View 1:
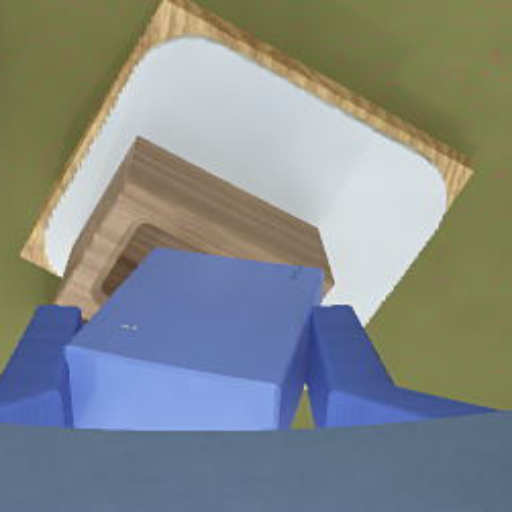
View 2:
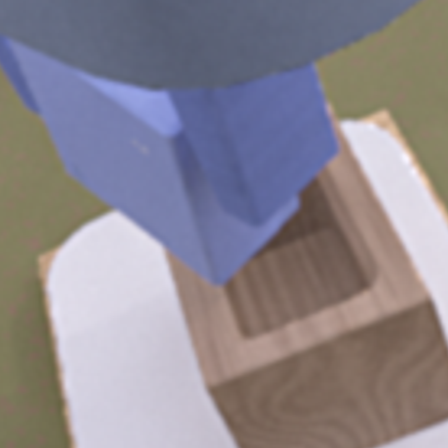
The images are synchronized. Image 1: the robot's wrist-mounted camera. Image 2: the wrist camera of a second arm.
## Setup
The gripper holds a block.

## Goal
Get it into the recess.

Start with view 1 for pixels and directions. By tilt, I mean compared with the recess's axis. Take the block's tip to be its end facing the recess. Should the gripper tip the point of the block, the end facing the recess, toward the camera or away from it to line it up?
Toward the camera
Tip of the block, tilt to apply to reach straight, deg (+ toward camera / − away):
4°
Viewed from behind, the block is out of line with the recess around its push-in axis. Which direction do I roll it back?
Clockwise
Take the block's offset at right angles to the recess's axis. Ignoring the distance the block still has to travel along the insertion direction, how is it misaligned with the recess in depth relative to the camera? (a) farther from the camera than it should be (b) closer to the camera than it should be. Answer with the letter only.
b
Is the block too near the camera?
Yes
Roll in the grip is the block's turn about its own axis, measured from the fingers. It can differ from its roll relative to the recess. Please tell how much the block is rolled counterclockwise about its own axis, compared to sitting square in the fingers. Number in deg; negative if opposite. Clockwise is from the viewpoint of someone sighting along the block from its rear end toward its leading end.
-1
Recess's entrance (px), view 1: [193, 297]
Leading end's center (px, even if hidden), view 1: [235, 298]
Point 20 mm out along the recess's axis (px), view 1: [192, 369]
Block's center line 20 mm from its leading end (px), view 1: [195, 367]
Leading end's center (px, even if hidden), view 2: [179, 187]
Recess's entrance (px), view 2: [270, 229]
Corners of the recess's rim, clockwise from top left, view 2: [186, 185], [299, 137], [368, 280], [237, 333]
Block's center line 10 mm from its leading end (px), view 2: [164, 141]
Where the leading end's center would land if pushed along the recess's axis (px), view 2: [204, 239]
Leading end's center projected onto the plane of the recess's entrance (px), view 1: [233, 268]
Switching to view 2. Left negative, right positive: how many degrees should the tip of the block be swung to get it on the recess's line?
5°
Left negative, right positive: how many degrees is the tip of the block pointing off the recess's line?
-5°
